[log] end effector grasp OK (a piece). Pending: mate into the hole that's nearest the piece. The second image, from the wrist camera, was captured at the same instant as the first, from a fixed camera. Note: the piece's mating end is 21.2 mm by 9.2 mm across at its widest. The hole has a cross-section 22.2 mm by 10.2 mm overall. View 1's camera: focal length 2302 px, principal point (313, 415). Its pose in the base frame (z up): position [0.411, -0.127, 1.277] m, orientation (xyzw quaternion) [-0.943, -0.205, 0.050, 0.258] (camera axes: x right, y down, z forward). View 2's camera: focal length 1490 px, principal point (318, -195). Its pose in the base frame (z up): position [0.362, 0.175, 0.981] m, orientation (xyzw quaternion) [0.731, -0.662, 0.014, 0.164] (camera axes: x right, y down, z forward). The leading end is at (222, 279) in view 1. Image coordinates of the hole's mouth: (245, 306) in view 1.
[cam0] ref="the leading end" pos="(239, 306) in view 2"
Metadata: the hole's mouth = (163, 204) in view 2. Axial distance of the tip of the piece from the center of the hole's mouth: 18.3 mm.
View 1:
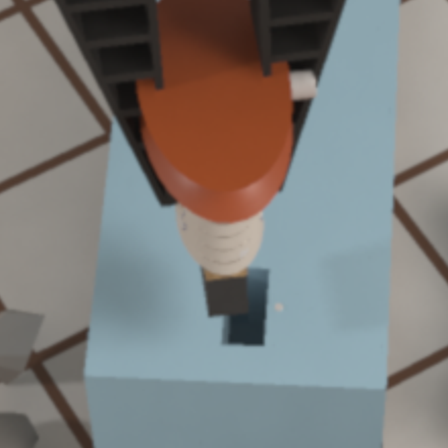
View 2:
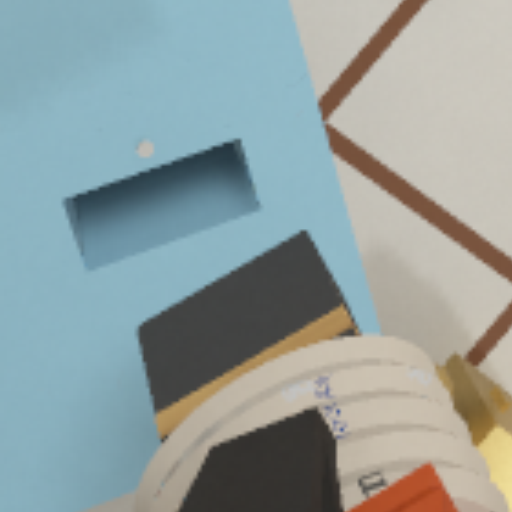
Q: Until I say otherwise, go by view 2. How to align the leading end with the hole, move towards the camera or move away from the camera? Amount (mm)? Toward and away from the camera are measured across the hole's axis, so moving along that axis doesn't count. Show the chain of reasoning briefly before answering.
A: View 2: leading end at (239, 306), hole at (163, 204)
View 1: leading end at (222, 279), hole at (245, 306)
Let g be the gap along the axis, d the offset away from view 2's camera, and s the offset to the right in view 2
s ≈ 4.7 mm
In view 2 it looks 13.0 mm out along the axis: 0.48 g + 0.88 d - 0.02 s = 13.0
In view 1 it looks -5.3 mm across the axis (right is positive): -1.0 d - 0.08 s = -5.3
Solving: g = 18.3 mm, d = 4.9 mm
So: Towards, 4.9 mm

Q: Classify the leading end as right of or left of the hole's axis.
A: Right

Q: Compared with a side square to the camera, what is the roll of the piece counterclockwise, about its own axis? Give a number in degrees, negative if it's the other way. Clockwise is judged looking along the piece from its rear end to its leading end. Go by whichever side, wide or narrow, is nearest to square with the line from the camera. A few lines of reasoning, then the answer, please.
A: Across its leading end, its midline runs from (158, 353) to (318, 260)
Square to the camera, that would run from (152, 341) to (324, 272)
So it's rolled about 10° counterclockwise
So: 10

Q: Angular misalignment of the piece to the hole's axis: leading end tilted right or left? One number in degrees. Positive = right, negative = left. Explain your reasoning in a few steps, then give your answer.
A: Leading end at (239, 306)
10 mm back along its center line: (257, 358)
If it were straight, that would be at (257, 358)
The difference has a component of 0.0 px left
At about 9.7 px/mm, that's 0.0 / 9.7 = 0.0 mm
Its rear end leans asin(0.0 / 10) = 0° that way
So: 0

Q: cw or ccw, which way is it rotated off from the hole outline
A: ccw
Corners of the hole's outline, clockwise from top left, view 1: (227, 266), (269, 268), (264, 346), (221, 344)
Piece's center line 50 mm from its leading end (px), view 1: (216, 147)
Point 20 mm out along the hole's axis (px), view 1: (244, 258)
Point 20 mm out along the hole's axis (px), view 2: (189, 292)
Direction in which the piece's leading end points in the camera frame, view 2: [-0.24, -0.22, 0.95]
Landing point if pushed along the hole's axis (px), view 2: (211, 225)
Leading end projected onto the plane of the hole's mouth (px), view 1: (223, 322)

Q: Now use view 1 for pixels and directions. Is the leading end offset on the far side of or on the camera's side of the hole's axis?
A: Camera's side

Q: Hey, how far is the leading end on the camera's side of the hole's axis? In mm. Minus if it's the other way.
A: 4.3
